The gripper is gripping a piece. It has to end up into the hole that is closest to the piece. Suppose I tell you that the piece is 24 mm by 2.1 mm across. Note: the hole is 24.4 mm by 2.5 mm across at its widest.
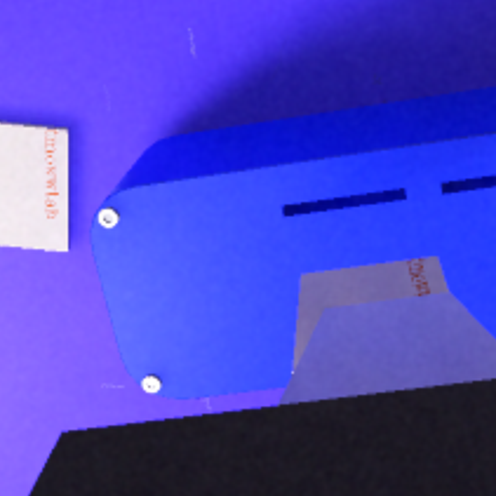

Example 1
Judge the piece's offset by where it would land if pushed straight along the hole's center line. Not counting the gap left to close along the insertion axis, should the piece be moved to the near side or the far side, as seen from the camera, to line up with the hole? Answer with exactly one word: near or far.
near
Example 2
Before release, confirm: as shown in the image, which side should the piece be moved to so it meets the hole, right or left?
Left
